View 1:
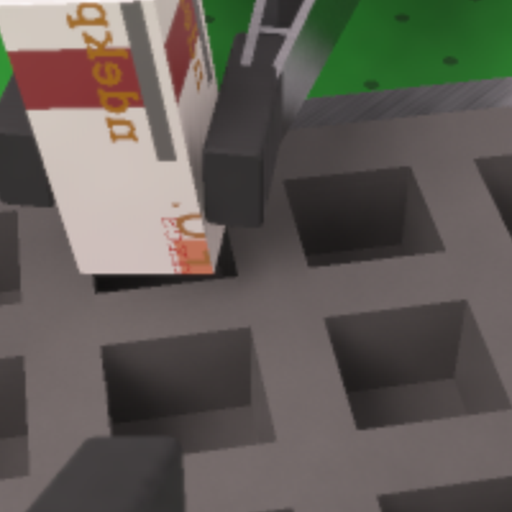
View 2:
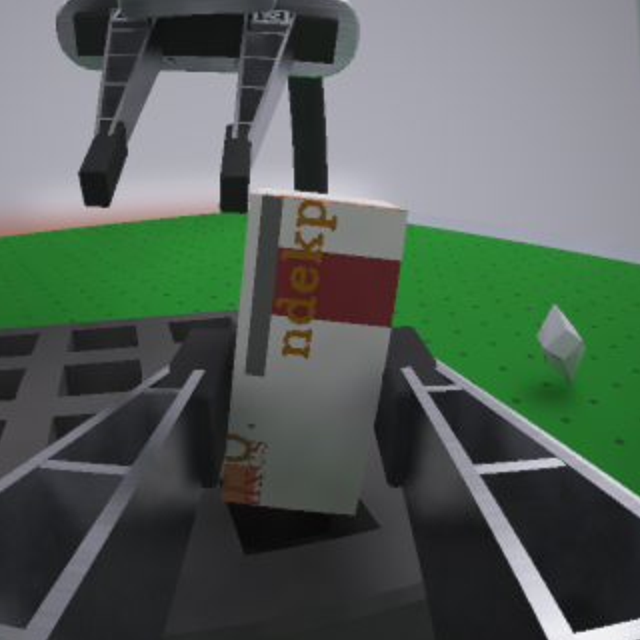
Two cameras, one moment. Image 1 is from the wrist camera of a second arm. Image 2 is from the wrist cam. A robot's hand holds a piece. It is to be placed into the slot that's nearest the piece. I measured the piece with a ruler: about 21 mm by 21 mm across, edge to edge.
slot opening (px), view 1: (158, 238)
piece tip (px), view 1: (159, 227)
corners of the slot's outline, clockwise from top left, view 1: (84, 202), (217, 187), (238, 276), (94, 294)
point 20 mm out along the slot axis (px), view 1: (150, 137)
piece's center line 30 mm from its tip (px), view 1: (119, 68)
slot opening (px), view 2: (294, 503)
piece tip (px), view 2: (289, 475)
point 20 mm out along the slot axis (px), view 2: (295, 400)
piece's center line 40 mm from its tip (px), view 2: (320, 244)
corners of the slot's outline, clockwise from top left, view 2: (218, 479), (333, 461), (381, 528), (244, 555)
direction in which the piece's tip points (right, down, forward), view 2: [-0.09, 0.97, 0.20]
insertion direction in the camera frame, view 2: [0.03, 0.97, 0.23]
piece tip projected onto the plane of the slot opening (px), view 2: (289, 495)
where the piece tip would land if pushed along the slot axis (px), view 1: (161, 248)
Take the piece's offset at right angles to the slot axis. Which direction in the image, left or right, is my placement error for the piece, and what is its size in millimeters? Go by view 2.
Left, 0.9 mm
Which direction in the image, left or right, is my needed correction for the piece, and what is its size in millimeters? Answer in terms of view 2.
Right, 0.9 mm
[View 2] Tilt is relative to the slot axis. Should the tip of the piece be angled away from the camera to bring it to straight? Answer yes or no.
yes
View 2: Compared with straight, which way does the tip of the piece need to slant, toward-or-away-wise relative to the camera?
Away from the camera
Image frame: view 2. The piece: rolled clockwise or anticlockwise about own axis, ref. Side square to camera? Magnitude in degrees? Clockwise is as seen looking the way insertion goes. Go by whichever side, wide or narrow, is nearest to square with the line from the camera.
anticlockwise, 3°
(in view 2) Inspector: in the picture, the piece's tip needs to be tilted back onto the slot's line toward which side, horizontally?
Right
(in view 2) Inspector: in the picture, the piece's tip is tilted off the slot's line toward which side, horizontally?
Left
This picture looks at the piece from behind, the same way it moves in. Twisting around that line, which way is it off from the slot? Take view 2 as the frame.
Clockwise.
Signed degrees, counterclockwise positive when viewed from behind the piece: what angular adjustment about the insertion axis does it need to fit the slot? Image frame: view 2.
+18
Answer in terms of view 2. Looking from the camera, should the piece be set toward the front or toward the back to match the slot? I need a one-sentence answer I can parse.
It should be set toward the front.
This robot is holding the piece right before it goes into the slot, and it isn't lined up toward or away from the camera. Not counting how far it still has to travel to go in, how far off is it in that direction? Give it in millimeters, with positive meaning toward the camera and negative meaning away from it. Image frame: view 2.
-2.4 mm
